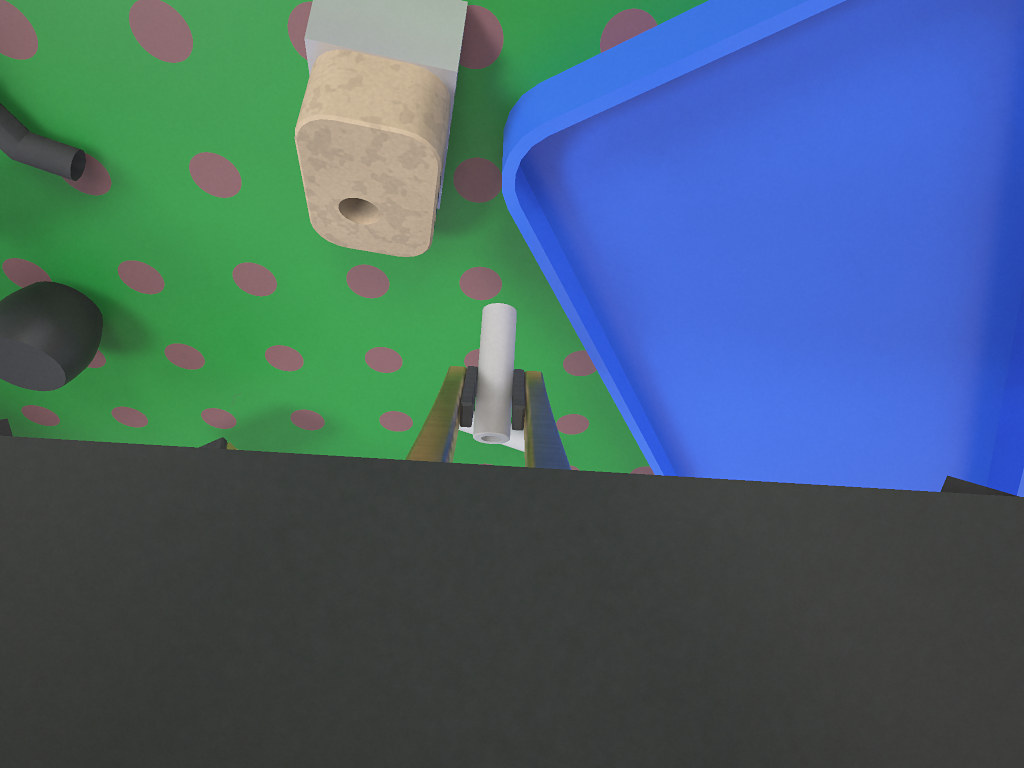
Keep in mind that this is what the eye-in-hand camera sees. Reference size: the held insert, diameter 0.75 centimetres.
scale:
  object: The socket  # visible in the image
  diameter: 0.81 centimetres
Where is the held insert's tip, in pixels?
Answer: (499, 311)
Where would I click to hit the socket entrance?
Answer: (359, 211)
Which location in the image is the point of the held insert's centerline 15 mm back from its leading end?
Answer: (495, 375)
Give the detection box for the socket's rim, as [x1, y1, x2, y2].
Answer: [338, 197, 380, 224]
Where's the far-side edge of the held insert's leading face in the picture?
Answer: (496, 319)
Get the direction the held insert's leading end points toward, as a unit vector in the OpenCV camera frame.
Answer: [0.05, -0.93, 0.38]
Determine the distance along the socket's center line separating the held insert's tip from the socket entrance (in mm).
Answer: 9.8
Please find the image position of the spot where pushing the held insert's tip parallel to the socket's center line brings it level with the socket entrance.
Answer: (503, 273)
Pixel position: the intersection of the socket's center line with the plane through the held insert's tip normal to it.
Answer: (350, 253)
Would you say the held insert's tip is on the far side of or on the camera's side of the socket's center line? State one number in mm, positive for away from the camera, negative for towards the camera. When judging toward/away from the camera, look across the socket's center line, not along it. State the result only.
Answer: 12.9
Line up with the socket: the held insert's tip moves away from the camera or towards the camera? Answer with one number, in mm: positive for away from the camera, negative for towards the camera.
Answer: -12.9
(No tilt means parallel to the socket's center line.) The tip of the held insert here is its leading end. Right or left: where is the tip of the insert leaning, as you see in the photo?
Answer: left
